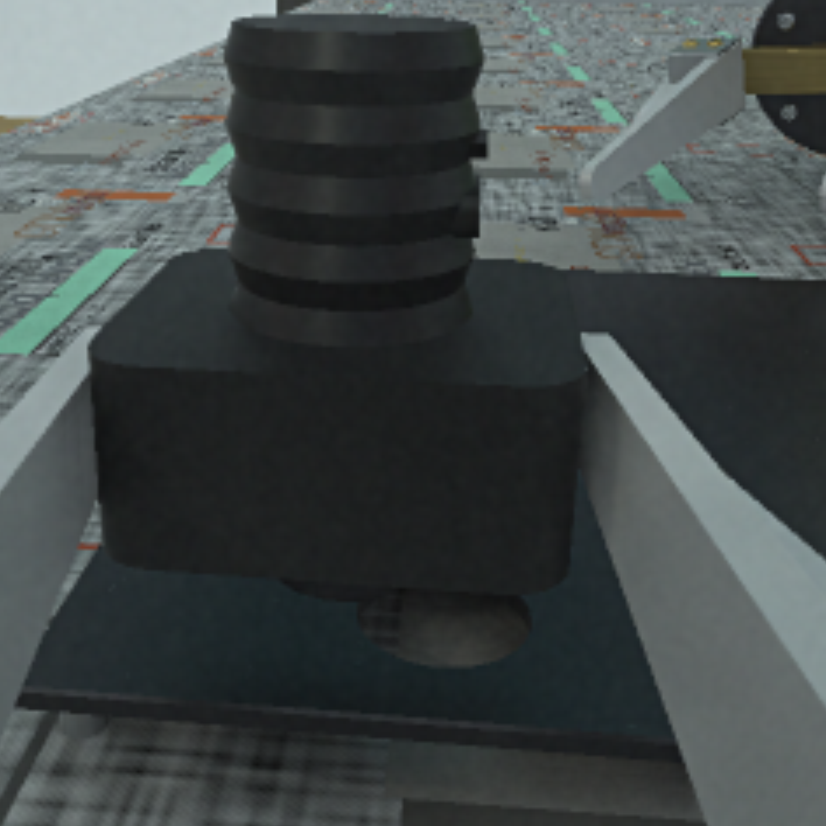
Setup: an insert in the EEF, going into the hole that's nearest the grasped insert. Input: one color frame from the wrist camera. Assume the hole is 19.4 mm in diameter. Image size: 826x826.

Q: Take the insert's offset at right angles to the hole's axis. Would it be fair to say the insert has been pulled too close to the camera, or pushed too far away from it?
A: pulled
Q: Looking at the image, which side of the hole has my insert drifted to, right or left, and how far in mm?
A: Left, 10 mm
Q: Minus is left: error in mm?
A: -10 mm
